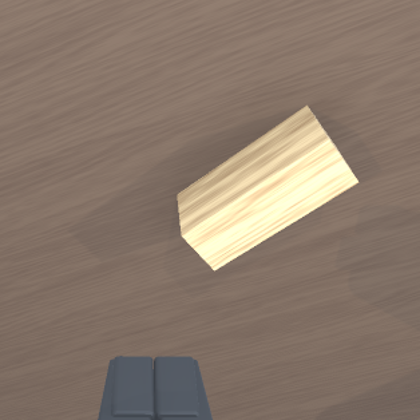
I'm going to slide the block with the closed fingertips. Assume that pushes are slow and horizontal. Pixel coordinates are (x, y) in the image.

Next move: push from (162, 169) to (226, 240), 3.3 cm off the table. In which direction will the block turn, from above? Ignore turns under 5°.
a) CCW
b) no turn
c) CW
a
